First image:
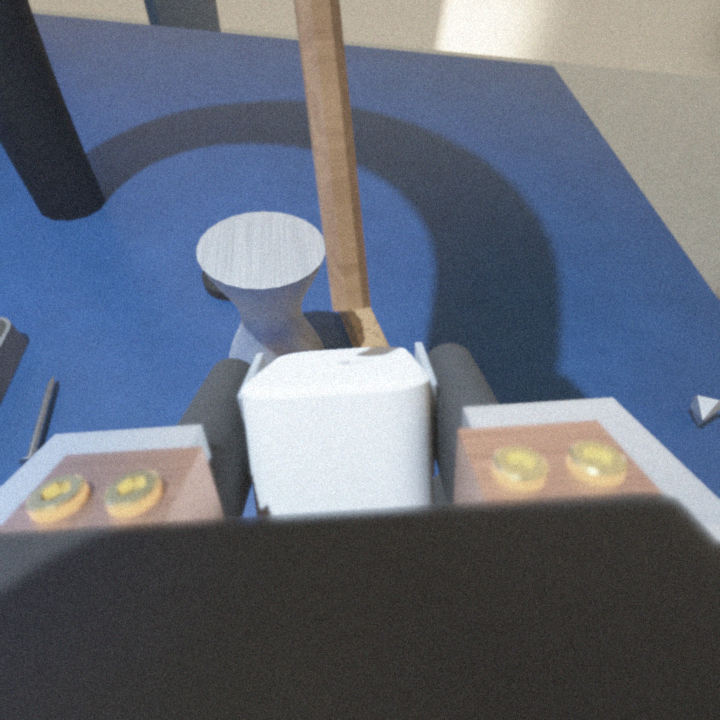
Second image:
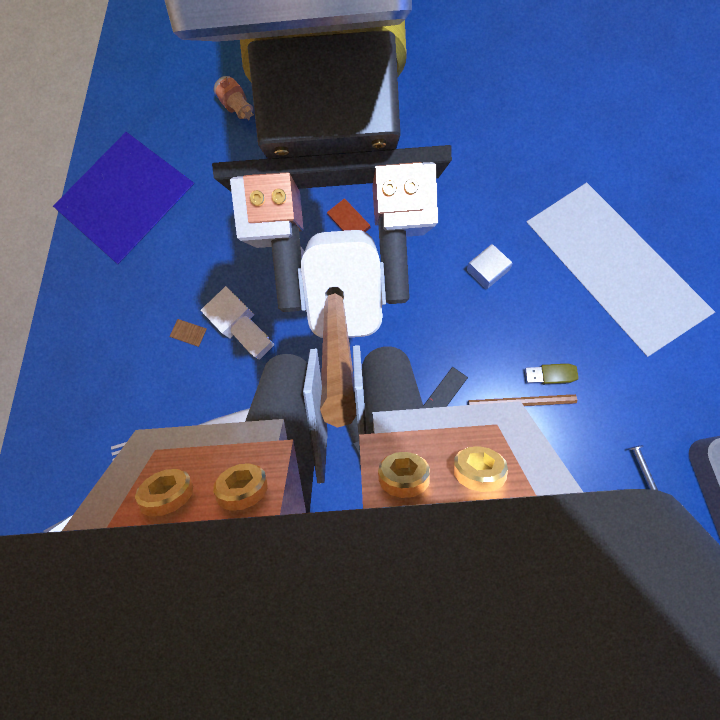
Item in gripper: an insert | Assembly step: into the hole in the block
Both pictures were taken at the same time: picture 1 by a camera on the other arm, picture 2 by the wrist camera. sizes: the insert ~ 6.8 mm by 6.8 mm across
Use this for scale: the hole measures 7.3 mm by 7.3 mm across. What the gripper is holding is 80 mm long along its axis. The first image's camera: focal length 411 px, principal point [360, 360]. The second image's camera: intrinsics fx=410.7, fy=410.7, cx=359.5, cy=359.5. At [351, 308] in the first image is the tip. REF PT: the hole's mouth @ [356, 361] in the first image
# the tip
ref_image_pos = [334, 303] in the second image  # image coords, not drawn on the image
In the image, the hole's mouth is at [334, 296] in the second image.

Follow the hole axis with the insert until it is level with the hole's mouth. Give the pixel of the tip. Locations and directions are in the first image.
[355, 361]
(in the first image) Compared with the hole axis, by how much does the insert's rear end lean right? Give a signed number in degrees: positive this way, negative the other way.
-2.5
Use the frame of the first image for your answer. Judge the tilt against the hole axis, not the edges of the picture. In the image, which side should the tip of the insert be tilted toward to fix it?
Left
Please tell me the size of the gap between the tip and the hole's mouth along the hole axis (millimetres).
10 mm
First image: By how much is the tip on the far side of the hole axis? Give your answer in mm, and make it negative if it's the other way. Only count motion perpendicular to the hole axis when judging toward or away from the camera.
-1
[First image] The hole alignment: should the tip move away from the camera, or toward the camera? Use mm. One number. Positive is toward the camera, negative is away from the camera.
-1
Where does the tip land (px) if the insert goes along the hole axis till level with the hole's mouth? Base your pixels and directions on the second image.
[334, 294]
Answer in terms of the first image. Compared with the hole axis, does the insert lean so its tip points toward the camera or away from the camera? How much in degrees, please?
Away, 4.5°
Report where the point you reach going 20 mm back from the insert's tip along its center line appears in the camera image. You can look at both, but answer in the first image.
[338, 194]
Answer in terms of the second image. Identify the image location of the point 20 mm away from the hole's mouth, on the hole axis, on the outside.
[333, 314]
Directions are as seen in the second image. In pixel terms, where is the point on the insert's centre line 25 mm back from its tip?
[335, 323]
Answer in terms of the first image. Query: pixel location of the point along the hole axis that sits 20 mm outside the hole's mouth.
[348, 254]
